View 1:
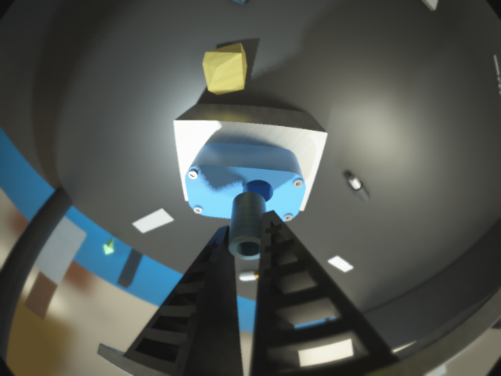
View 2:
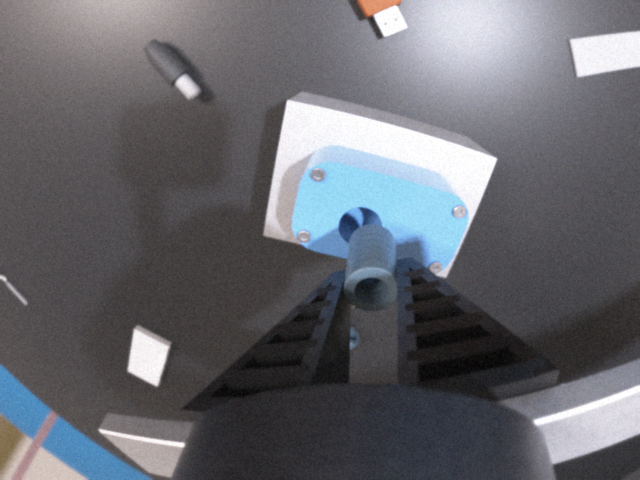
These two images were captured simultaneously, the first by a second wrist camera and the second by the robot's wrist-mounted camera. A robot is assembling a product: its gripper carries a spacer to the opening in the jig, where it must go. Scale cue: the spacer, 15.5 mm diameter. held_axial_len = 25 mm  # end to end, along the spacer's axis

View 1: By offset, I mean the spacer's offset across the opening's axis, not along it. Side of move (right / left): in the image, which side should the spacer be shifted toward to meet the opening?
Right
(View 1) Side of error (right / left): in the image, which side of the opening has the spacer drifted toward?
Left
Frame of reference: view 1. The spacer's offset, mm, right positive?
-4.0 mm
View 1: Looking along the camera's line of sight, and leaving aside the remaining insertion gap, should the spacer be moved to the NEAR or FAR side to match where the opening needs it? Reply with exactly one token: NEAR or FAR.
FAR
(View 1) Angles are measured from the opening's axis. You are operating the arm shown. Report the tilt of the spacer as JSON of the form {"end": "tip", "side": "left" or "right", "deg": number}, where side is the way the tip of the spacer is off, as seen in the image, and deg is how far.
{"end": "tip", "side": "left", "deg": 2}
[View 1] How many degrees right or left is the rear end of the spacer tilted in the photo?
2° right.
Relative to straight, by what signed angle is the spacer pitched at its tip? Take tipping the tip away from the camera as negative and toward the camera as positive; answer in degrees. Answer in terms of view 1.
-2°
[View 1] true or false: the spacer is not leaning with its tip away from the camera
false
